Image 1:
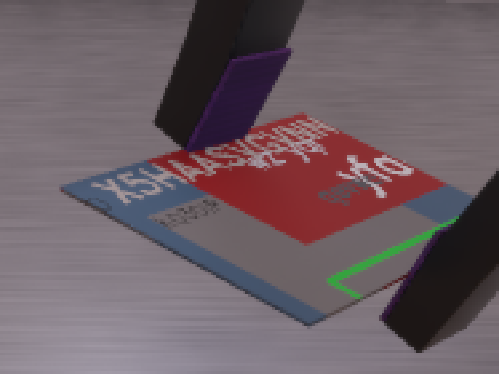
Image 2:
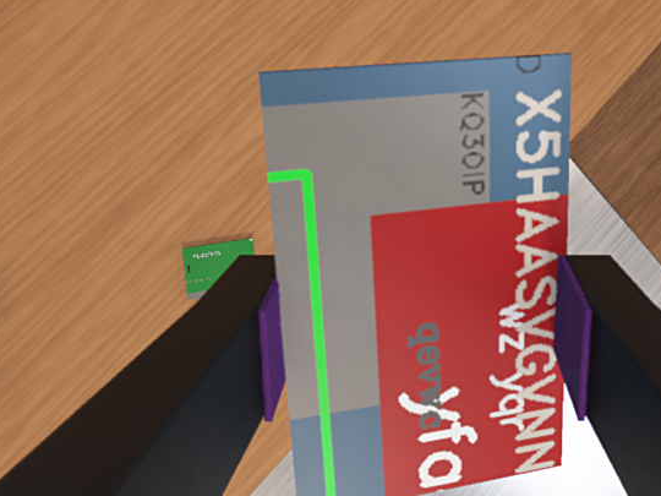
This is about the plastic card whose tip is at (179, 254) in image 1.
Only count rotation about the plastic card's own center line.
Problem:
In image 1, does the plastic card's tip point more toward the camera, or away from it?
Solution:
Toward

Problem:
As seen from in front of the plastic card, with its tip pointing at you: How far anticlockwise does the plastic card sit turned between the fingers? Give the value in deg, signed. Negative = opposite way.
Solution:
12.9

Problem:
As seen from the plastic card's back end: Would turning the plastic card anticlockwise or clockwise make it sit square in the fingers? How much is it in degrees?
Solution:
12.9° anticlockwise
